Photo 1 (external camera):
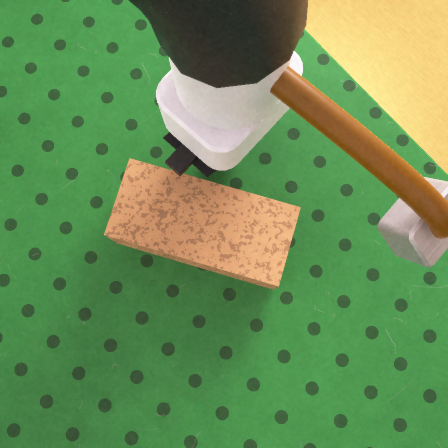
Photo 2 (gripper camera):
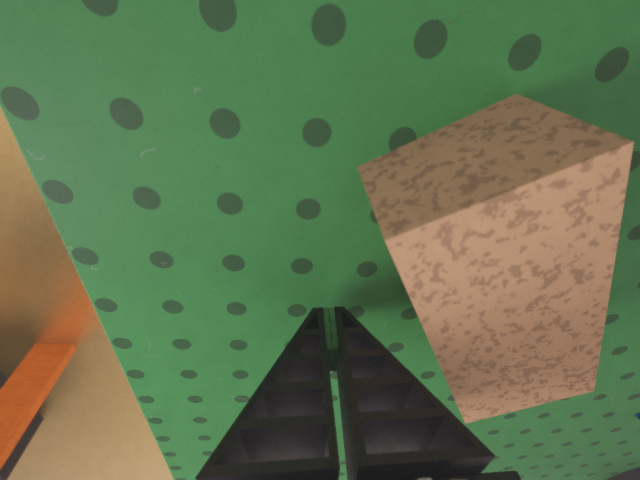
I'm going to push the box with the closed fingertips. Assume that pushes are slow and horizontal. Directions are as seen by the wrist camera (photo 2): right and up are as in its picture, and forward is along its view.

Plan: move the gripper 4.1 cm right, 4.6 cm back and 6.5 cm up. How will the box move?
It slides, and turns clockwise by about 40° (seen from above).
